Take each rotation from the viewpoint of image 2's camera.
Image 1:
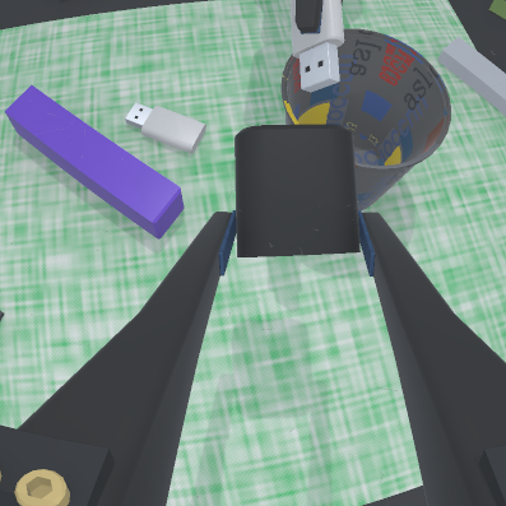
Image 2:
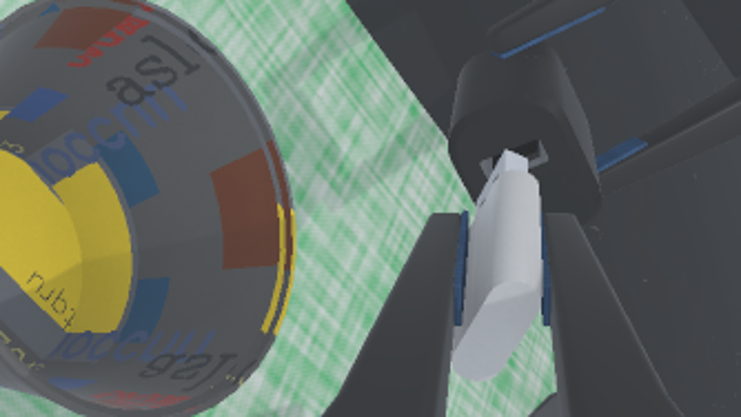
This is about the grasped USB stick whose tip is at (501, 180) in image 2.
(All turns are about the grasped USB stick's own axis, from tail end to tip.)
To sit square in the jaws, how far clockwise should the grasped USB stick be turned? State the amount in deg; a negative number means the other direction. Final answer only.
-25.7
